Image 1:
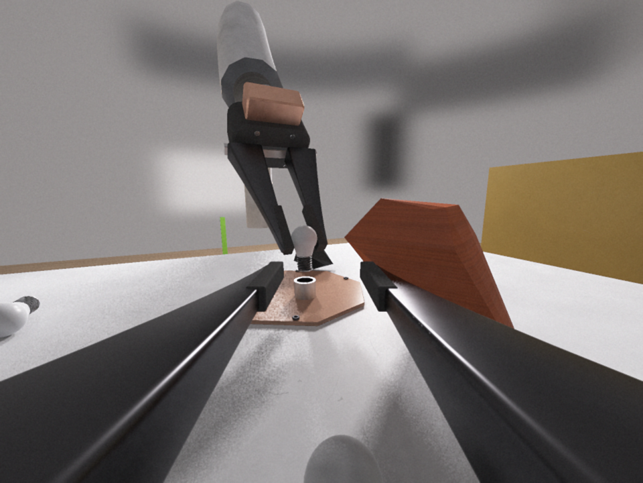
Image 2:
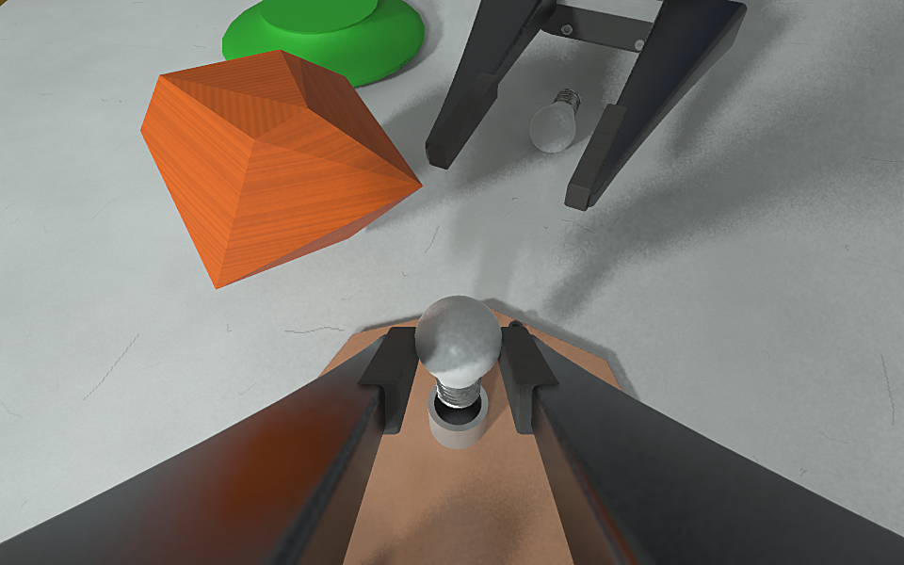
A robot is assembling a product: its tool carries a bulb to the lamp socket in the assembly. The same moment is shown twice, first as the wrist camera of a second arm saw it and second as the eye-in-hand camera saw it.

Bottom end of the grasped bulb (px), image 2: (458, 388)
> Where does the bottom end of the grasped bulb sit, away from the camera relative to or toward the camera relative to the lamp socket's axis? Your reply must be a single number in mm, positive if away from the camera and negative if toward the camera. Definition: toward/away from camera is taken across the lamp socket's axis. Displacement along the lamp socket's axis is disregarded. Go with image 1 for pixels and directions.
-0.1
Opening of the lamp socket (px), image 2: (457, 402)
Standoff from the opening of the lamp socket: 8.3 mm
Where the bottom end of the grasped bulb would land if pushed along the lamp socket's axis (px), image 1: (304, 280)
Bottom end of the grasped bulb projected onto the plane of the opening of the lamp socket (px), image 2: (458, 402)
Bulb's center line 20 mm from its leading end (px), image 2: (458, 349)
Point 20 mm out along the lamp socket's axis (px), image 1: (304, 255)
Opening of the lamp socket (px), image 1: (304, 280)
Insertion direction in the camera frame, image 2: [0.00, 0.61, 0.79]
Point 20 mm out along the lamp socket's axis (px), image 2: (457, 367)
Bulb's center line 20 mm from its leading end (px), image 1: (304, 244)
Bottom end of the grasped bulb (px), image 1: (304, 269)
